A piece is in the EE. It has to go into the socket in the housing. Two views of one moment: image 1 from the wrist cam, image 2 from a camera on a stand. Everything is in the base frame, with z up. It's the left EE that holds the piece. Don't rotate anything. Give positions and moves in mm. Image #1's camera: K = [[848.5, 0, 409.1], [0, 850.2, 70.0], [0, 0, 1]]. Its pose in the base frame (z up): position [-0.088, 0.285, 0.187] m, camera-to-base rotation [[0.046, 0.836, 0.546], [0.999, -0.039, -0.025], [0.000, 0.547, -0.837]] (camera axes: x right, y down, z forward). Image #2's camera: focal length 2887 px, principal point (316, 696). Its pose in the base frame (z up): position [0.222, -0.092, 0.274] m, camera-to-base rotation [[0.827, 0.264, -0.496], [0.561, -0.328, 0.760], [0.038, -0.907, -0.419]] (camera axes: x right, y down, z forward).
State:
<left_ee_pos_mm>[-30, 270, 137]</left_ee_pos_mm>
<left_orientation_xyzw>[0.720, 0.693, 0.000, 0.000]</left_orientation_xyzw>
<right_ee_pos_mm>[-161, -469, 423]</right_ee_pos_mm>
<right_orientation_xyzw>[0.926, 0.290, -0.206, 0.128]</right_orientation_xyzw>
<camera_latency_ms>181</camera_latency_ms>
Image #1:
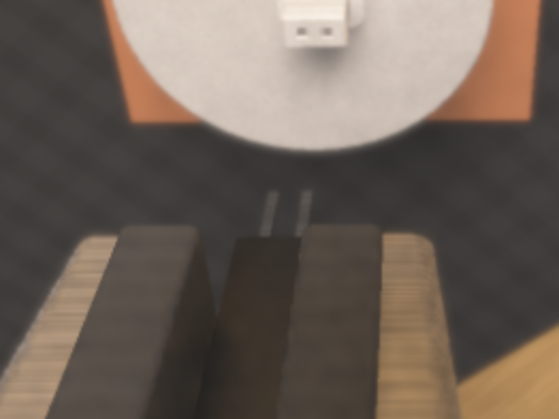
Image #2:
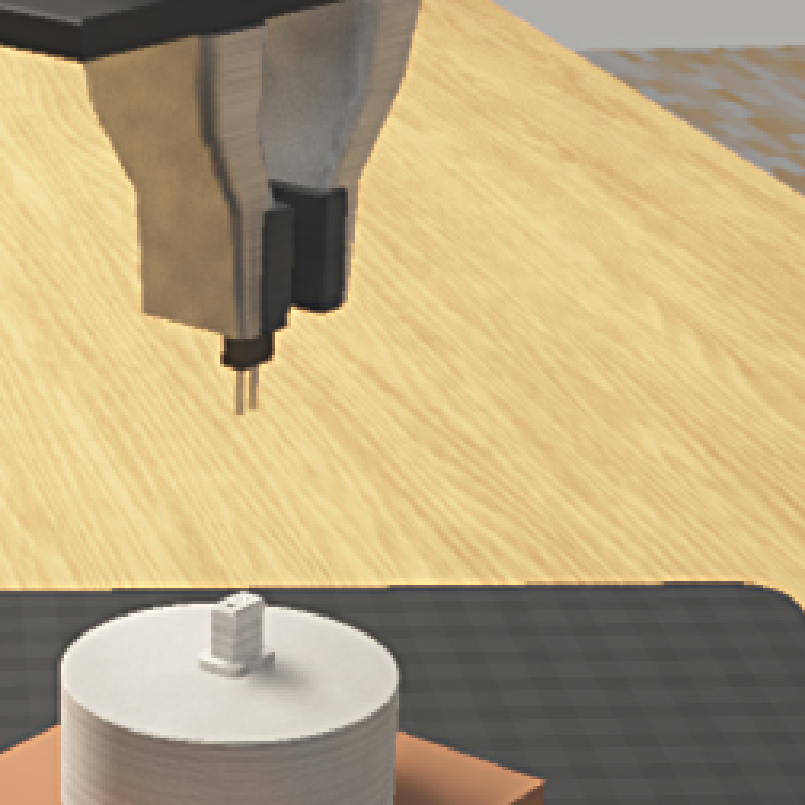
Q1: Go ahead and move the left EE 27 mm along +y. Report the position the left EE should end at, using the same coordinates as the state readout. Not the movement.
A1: [-30, 297, 137]
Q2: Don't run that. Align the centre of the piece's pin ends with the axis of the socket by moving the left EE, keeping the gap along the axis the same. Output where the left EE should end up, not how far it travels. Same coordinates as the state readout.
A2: [-30, 269, 137]
